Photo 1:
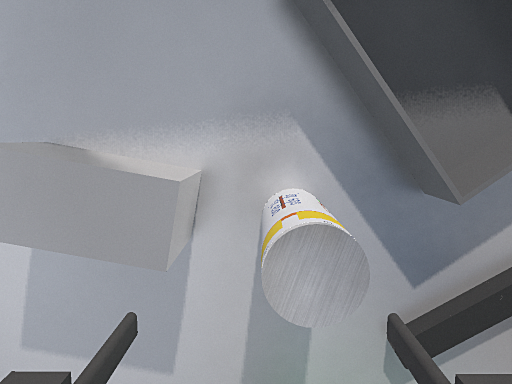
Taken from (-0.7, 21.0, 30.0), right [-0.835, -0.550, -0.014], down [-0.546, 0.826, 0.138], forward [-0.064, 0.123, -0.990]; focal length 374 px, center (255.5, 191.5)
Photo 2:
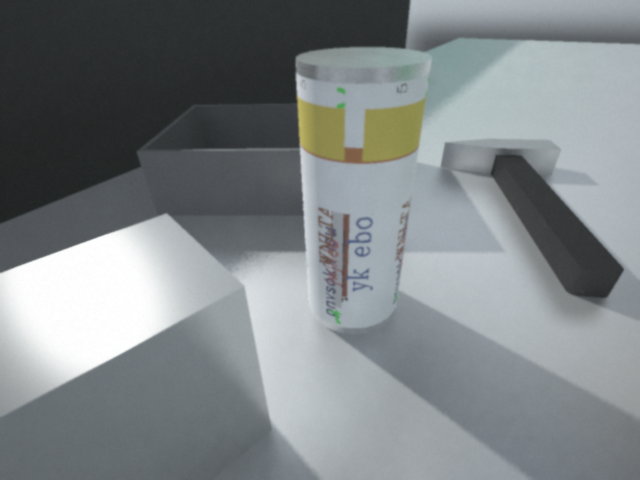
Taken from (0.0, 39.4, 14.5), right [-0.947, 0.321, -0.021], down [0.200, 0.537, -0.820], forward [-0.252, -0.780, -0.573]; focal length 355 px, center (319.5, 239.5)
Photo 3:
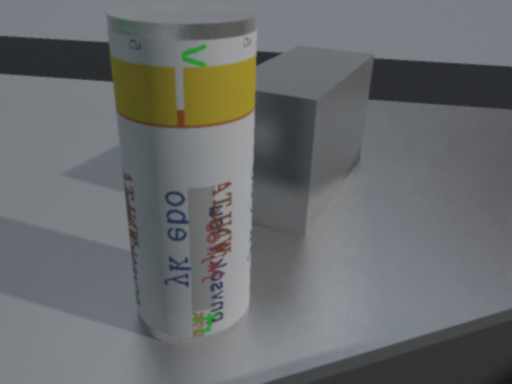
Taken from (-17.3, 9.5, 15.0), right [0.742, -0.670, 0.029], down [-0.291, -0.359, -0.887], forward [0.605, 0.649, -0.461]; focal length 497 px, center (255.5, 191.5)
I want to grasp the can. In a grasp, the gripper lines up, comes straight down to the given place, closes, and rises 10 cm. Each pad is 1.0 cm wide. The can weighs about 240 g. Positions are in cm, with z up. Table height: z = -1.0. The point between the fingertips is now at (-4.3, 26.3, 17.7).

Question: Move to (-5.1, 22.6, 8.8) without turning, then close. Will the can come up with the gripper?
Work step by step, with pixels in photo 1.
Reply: Open fingertips: (233, 206) and (385, 206)
Their height above the table: 9.8 cm
Way in: clear.
The fingers overlap it by 3.6 cm from their tips.
They meet a corner or a slope.
That's too steep for friction to hold.
Answer: No.
